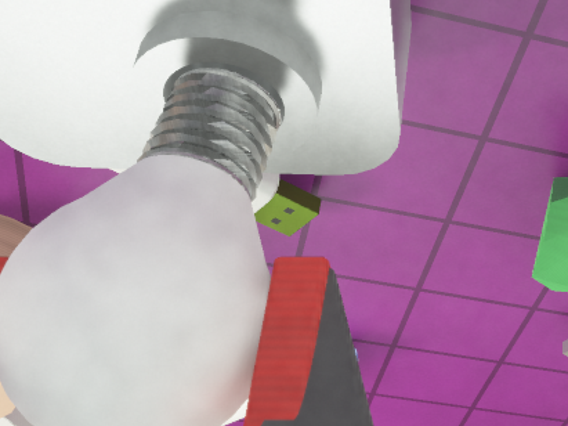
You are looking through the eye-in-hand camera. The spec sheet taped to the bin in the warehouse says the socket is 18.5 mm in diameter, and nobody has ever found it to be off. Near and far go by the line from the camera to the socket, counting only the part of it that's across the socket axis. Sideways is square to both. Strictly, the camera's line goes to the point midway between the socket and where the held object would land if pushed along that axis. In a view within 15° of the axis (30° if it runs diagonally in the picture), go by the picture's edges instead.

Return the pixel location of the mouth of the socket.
(224, 104)
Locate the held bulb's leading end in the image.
(228, 103)
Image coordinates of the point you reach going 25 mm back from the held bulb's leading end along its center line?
(172, 239)
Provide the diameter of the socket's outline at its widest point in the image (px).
124
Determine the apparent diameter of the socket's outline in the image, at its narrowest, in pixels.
76
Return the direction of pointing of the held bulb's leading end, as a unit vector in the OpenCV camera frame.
[0.13, -0.79, 0.60]
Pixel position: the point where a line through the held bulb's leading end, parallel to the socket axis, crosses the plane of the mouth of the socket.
(232, 88)
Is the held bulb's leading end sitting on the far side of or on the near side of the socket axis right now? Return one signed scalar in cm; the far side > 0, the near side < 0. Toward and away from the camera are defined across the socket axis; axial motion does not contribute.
-0.40
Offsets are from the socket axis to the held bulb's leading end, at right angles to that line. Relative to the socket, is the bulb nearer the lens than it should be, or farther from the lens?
Nearer
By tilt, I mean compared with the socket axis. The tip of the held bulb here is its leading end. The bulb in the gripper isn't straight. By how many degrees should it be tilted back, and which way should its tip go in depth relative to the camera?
3.4°, tip away from the camera
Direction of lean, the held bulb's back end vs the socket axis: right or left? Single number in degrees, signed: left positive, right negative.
6.4
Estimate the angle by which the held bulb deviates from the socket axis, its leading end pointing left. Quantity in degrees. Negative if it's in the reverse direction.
-6.4
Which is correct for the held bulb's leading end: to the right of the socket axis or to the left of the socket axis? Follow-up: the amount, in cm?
0.06 cm right
